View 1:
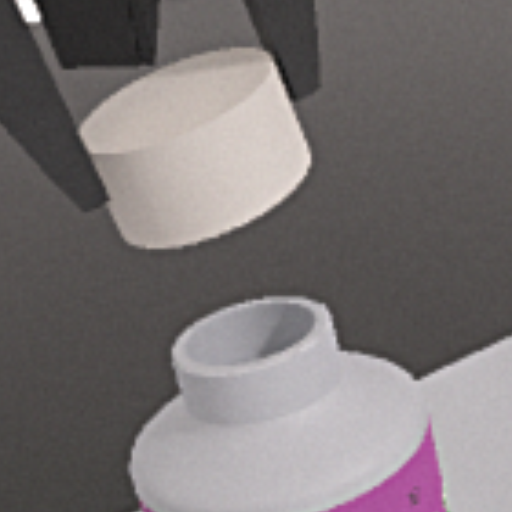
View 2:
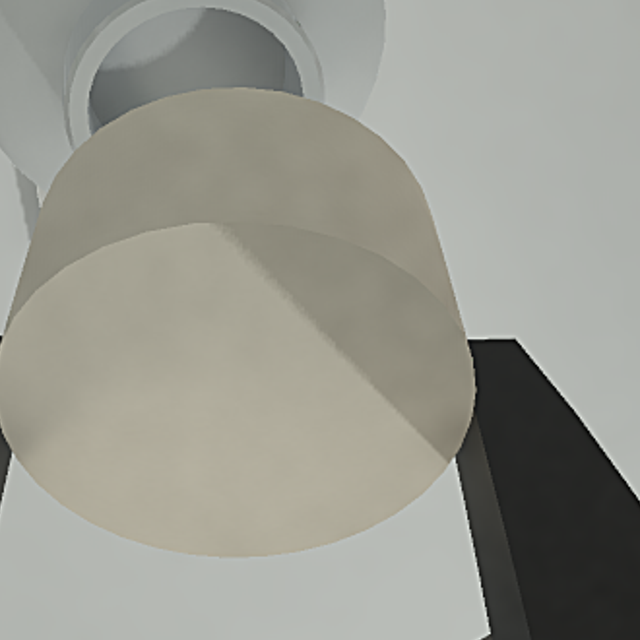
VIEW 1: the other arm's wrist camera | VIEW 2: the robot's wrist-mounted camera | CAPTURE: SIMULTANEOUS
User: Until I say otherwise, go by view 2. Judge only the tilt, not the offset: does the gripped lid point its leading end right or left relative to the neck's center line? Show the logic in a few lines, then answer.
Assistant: Leading end at (235, 265)
20 mm back along its center line: (234, 413)
If it were straight, that would be at (273, 402)
The difference has a component of 41.3 px left
At about 12.34 px/mm, that's 41.3 / 12.34 = 3.3 mm
Its rear end leans asin(3.3 / 20) = 9° that way, so its leading end points right
Answer: Right

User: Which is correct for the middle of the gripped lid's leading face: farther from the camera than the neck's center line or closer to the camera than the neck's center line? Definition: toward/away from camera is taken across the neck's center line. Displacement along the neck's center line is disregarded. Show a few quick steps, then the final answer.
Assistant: View 2: leading end at (235, 265), neck at (196, 110)
View 1: leading end at (214, 191), neck at (249, 332)
Let g be the gap along the axis, d the offset away from view 2's camera, and s the offset to the right in view 2
s ≈ -0.5 mm
In view 2 it looks 15.6 mm out along the axis: 0.44 g + 0.9 d = 15.6
In view 1 it looks 27.9 mm out along the axis: 0.91 g - 0.36 d + 0.19 s = 27.9
Solving: g = 31.5 mm, d = 1.9 mm
Answer: Farther

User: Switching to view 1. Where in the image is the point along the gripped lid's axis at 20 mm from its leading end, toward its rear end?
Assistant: (175, 101)

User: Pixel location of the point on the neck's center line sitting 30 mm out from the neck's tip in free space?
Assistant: (213, 195)

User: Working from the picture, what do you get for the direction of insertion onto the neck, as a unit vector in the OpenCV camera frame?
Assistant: [0.21, 0.85, 0.48]

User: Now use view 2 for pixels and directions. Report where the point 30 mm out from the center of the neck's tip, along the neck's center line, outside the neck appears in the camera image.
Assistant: (233, 240)

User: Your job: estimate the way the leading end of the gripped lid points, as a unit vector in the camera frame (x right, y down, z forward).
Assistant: [0.00, -0.46, 0.89]

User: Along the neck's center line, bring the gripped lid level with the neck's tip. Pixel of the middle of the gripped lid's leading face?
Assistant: (196, 124)

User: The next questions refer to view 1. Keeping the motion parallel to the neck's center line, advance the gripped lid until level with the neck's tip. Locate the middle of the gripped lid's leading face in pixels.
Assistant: (253, 336)
